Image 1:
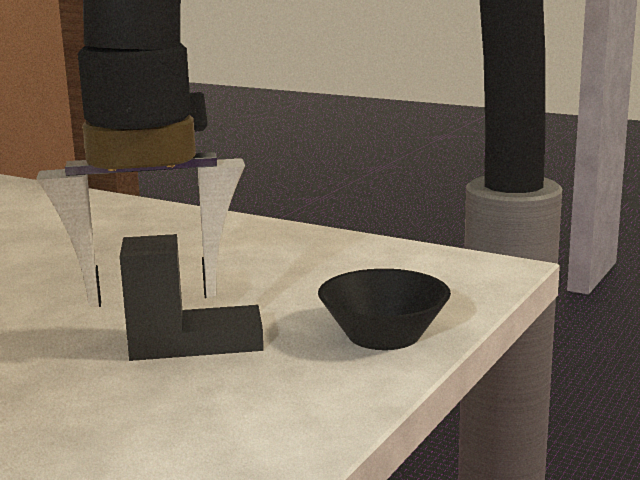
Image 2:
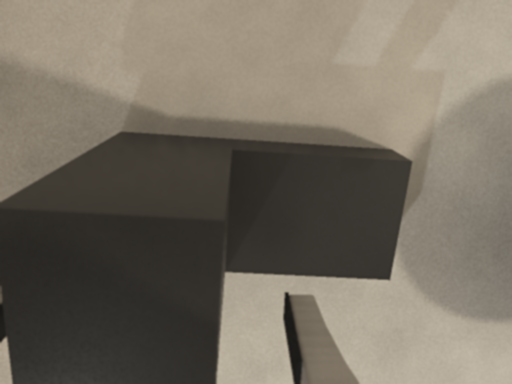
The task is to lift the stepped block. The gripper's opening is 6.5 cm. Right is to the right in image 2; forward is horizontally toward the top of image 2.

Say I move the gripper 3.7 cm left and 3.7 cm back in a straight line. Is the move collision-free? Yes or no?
Yes
